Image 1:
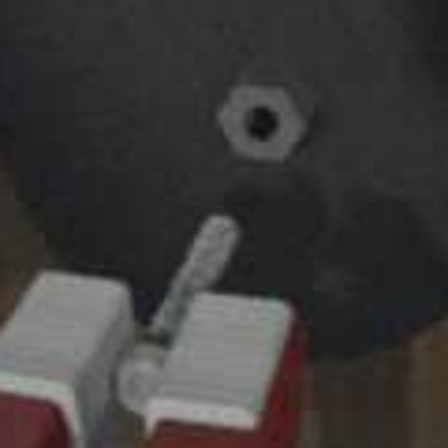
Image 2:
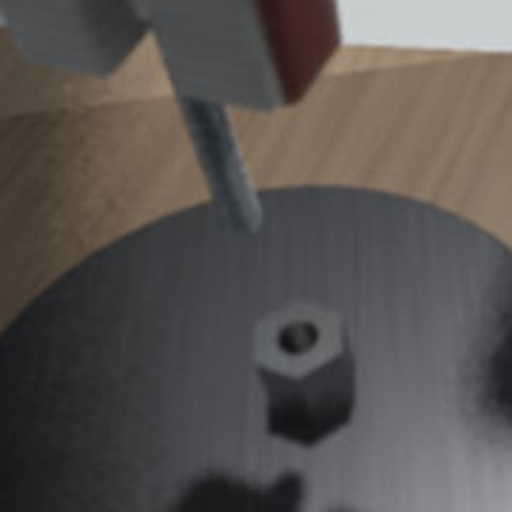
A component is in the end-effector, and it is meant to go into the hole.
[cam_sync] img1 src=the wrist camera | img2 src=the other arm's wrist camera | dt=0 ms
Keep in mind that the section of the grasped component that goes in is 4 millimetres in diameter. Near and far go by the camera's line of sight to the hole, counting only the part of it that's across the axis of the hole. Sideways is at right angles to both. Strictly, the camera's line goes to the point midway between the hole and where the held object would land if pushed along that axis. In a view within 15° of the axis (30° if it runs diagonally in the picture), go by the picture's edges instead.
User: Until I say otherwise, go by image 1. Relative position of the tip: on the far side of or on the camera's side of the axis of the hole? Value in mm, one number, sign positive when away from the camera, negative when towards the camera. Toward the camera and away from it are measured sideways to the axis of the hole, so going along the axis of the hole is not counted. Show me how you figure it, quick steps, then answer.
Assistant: Image 1: tip at (221, 230), hole at (260, 123)
Image 2: tip at (242, 222), hole at (297, 337)
Let g be the gap along the axis, d the offset away from image 1's camera, and s the offset to the right in image 1
s ≈ 1.4 mm
In image 1 it looks 12.6 mm out along the axis: 0.49 g + 0.87 d - 0.01 s = 12.6
In image 2 it looks 12.5 mm out along the axis: 0.64 g - 0.3 d - 0.71 s = 12.5
Solving: g = 22.1 mm, d = 2.1 mm
So: +2.1
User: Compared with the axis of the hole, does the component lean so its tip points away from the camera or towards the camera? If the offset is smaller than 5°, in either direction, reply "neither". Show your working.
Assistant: If it were straight, the component would be seen about 34° from end-on
It's seen about 33° from end-on
Its tail end leans 34 - 33 = 1° towards the camera, so its tip points away from the camera
So: neither
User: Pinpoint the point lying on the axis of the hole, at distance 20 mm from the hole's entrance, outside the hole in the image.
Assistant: (221, 200)
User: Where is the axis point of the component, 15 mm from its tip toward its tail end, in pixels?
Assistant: (185, 303)
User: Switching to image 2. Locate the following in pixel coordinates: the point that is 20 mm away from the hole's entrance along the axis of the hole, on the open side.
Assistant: (256, 218)
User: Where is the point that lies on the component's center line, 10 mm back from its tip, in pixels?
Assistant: (216, 148)
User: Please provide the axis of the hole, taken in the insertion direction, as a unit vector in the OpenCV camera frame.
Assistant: [0.07, 0.64, 0.77]
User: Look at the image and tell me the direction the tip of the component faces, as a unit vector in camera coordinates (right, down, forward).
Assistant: [0.06, 0.65, 0.76]
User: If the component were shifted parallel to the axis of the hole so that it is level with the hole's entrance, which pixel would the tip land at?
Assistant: (290, 355)
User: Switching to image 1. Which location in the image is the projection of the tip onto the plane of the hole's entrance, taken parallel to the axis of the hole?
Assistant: (264, 141)
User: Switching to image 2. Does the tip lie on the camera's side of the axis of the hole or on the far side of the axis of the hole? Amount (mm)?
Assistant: 2.1 mm to the camera's side
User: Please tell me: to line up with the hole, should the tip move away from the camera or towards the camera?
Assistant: Away
